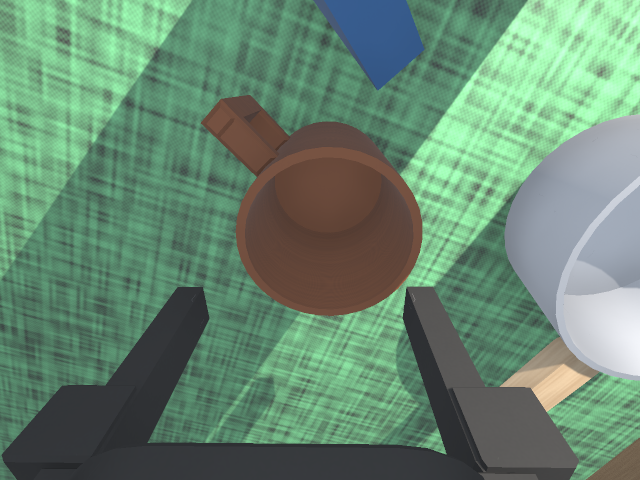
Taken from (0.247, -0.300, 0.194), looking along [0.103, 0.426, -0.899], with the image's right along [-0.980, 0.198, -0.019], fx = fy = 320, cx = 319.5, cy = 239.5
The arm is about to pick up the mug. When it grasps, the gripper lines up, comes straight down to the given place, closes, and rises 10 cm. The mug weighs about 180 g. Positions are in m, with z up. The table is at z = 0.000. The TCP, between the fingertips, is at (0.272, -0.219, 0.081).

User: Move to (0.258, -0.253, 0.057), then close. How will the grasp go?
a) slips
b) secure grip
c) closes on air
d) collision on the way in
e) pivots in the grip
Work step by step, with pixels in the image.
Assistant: Open fingertips: (227, 204) and (416, 202)
Their height above the table: 0.057 m
Way in: clear.
The fingers overlap it by 0.026 m from their tips.
Width at the pads: 0.070 m
Once gripped, the pads press on it head-on.
Weight: about 180 g
Center of mass: (319, 193), 0.005 m horizontally from the middle of where it's gripped
The pads can hold that.
Answer: b

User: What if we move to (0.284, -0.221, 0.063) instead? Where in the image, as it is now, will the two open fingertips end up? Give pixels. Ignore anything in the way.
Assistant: (195, 279) and (370, 279)

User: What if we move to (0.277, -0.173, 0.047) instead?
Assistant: (247, 329) and (390, 329)
